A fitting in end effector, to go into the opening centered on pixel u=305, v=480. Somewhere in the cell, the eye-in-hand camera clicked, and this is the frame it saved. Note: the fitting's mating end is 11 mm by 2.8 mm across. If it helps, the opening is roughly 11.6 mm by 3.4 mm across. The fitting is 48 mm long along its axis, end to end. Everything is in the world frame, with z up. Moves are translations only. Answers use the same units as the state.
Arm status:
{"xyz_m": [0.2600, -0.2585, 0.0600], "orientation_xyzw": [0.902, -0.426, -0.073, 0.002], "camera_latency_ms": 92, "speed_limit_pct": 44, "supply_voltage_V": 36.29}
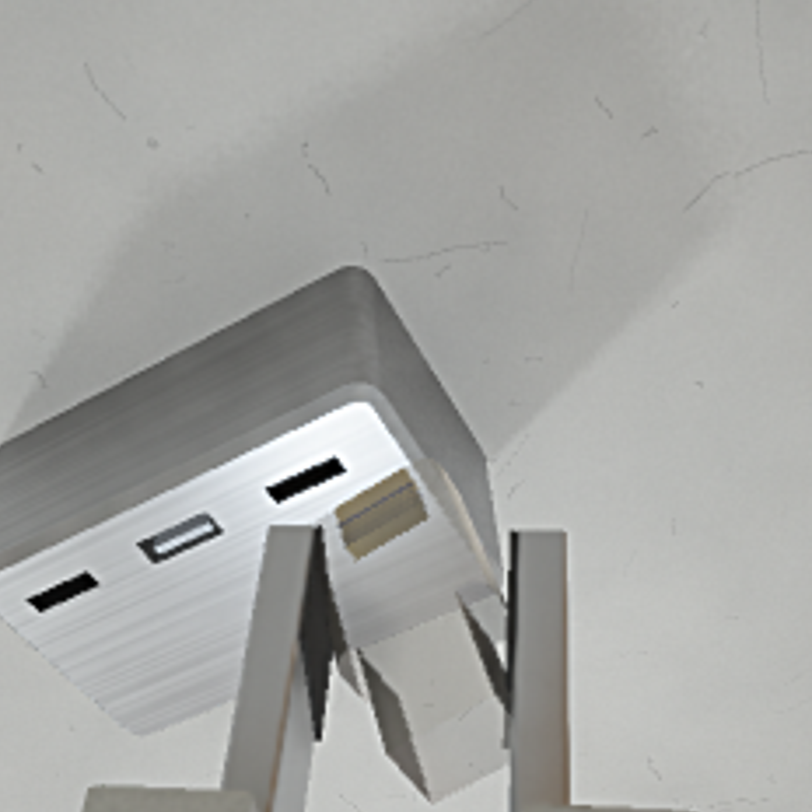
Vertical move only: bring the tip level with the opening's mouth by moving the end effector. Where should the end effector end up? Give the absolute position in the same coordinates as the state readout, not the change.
[0.2600, -0.2585, 0.0515]
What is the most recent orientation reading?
[0.902, -0.426, -0.073, 0.002]
